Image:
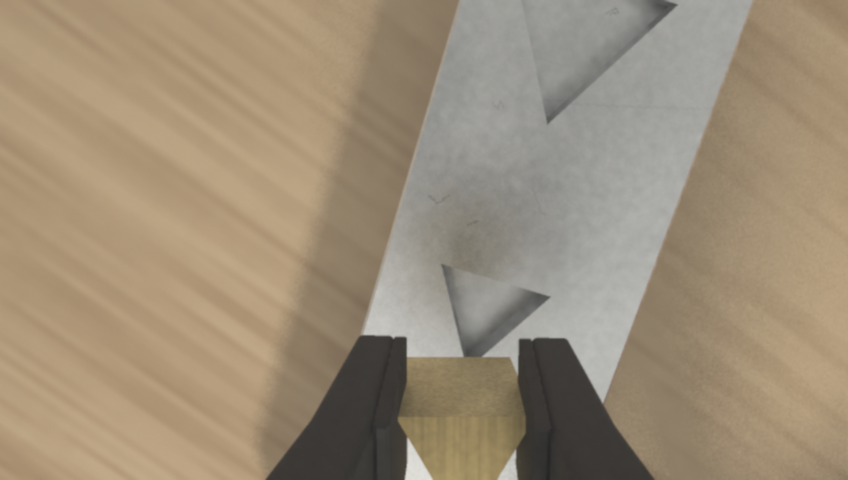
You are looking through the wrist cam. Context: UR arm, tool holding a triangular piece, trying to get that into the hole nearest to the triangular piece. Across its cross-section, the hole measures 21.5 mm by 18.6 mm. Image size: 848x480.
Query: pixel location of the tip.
[455, 387]

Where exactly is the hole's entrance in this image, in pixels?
[486, 310]

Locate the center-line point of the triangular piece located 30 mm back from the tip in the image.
[464, 450]

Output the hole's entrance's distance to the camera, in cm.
16.3 cm

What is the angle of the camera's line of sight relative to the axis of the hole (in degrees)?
17 degrees

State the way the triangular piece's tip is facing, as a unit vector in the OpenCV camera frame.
[0.00, -0.10, 1.00]

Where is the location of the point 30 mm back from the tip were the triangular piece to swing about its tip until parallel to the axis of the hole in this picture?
[453, 477]

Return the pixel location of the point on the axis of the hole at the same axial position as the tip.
[489, 355]

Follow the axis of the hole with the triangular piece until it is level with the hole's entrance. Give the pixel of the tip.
[457, 338]

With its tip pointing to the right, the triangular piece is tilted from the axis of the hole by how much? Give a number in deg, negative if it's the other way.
-3

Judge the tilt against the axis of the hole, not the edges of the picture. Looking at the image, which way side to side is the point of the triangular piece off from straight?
Left

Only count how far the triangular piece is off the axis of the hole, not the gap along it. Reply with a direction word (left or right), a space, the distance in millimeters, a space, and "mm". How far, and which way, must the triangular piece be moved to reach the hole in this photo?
right 5.6 mm

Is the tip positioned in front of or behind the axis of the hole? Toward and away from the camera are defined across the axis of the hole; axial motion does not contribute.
Behind

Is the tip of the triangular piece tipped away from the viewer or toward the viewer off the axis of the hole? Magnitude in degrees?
Away, 7 degrees

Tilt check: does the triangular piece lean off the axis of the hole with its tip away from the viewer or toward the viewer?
Away

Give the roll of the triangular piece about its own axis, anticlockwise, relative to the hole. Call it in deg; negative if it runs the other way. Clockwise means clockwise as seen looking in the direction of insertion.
17

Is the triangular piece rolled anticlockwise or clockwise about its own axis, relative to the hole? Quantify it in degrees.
Anticlockwise, 17 degrees
